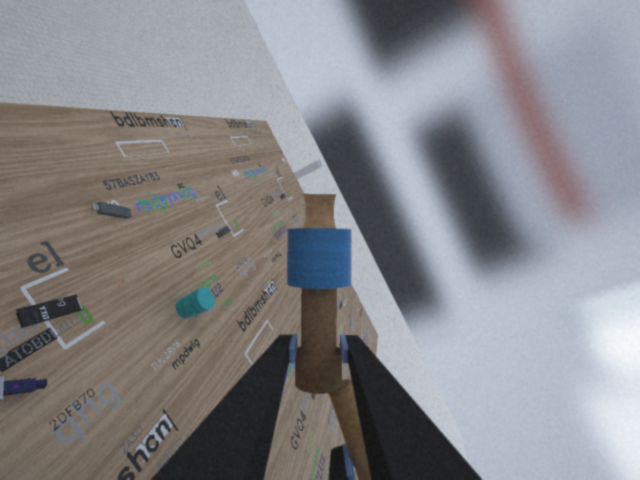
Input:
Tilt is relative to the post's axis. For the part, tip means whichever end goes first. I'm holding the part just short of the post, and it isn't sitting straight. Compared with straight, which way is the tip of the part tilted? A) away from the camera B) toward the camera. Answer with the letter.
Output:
A

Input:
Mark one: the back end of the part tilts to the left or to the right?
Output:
right

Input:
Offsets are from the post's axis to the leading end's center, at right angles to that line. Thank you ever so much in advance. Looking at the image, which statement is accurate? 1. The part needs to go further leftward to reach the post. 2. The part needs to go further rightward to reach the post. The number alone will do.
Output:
2

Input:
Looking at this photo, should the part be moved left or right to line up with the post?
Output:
It should be moved right.
